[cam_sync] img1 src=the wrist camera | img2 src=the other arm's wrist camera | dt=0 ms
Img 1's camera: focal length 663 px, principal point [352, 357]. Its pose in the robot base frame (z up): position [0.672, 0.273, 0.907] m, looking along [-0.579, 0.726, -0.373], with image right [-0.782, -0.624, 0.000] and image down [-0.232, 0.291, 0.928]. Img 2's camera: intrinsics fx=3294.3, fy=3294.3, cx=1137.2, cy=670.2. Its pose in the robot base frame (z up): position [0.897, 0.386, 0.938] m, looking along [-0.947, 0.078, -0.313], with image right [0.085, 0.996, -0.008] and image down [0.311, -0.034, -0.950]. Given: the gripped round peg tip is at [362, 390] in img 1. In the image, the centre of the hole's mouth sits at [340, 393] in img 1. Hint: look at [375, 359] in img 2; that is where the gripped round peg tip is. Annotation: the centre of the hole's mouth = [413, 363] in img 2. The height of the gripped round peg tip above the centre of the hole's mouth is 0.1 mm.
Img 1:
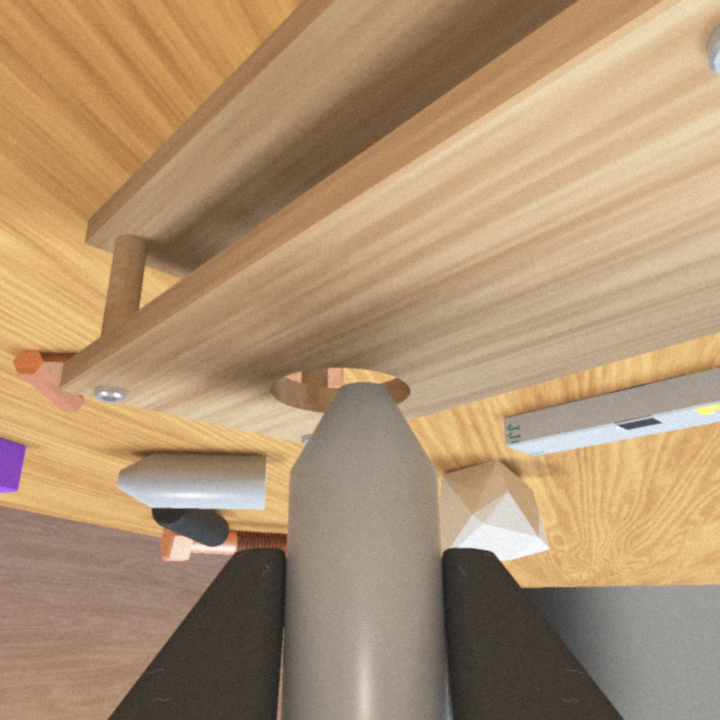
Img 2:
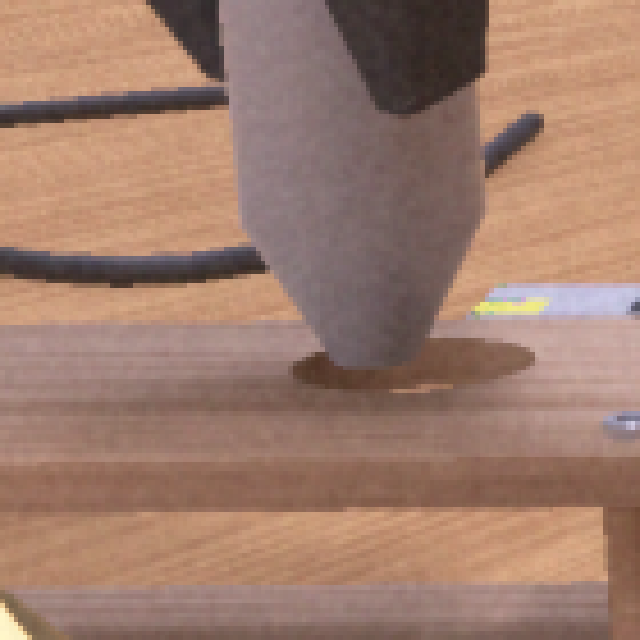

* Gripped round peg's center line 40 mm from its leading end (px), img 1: [364, 694]
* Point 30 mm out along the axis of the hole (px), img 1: [339, 607]
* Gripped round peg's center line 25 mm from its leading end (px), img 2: [351, 67]
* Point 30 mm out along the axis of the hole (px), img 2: [385, 10]
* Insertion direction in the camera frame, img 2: [0.01, 0.95, 0.31]
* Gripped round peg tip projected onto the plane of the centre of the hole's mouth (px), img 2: [375, 360]
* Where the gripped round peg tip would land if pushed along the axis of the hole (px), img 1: [362, 389]
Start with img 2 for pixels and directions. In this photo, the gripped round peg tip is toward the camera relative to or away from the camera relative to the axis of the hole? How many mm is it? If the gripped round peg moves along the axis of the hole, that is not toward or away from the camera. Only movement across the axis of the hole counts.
Away, 2 mm
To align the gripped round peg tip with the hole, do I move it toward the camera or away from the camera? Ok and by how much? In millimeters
Toward, 2 mm
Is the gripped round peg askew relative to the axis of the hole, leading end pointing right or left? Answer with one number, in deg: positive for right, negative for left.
0
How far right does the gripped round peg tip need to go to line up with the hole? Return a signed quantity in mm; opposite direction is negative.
+3
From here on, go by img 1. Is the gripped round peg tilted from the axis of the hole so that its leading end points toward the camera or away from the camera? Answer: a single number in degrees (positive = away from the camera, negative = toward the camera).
0
